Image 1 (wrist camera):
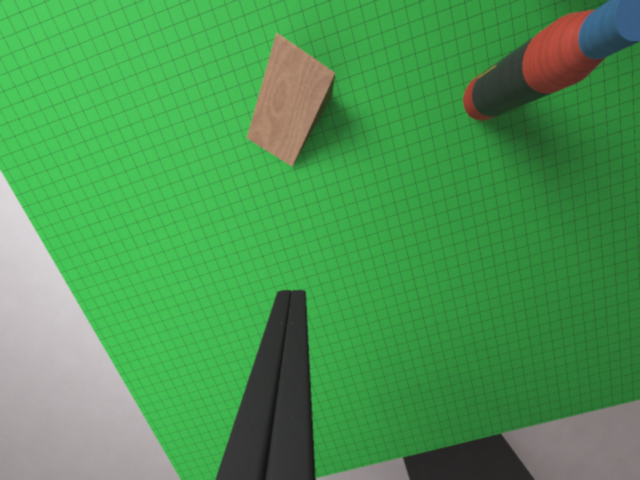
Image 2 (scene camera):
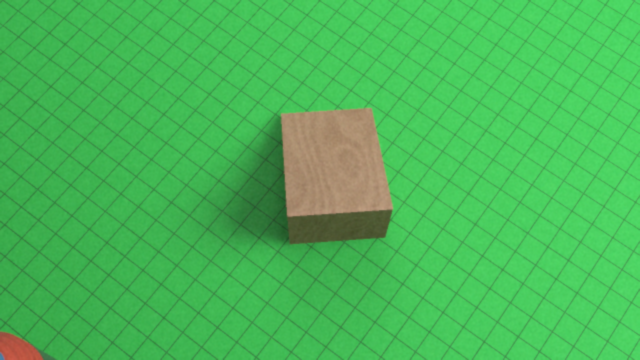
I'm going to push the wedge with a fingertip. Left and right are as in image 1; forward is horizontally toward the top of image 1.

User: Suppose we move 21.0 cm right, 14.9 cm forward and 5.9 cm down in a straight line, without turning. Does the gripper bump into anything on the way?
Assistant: Yes.
